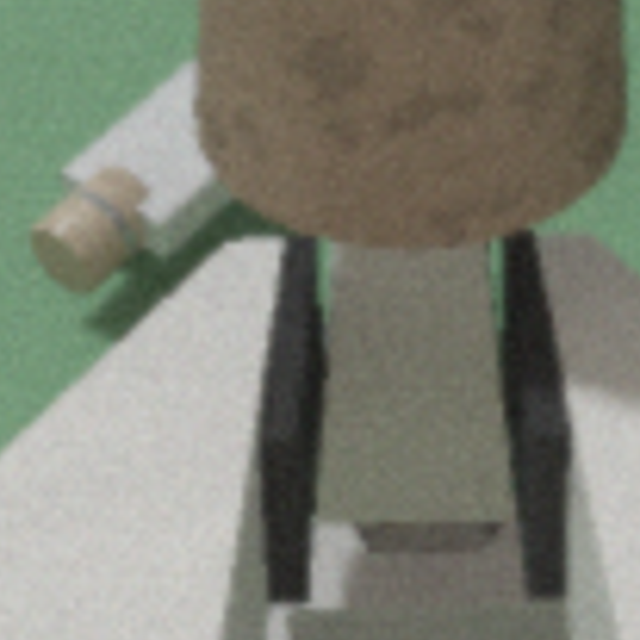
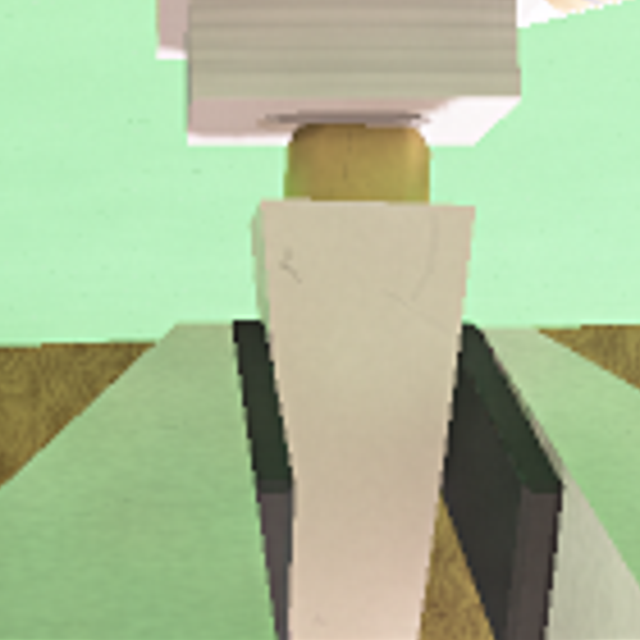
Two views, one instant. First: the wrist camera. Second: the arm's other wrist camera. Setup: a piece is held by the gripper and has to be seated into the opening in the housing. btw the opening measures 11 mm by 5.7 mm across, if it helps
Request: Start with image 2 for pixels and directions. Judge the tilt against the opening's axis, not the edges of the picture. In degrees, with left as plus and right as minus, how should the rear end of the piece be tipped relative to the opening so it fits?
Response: -2.2°

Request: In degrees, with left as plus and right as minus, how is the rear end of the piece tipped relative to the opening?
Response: +2.2°

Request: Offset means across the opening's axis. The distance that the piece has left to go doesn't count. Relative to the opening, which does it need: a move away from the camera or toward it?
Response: toward

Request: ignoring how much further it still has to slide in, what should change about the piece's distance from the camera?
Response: make it closer

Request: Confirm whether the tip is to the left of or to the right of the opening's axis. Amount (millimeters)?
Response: Right, 0.9 mm

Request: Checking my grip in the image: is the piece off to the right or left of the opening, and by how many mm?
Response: Right, 0.9 mm

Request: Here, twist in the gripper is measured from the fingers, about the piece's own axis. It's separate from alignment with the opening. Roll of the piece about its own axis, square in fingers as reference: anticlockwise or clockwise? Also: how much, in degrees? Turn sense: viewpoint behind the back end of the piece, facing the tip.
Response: 0.0 deg
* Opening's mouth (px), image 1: (427, 515)
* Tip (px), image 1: (413, 501)
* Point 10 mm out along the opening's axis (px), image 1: (422, 432)
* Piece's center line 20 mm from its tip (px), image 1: (412, 321)
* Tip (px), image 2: (358, 129)
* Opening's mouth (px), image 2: (344, 122)
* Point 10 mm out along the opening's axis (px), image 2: (349, 269)
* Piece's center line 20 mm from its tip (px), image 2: (354, 423)
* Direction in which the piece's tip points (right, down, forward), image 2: [0.03, -1.00, 0.05]
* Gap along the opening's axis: 0.3 mm
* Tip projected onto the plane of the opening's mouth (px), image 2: (358, 125)
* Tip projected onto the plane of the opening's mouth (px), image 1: (413, 504)
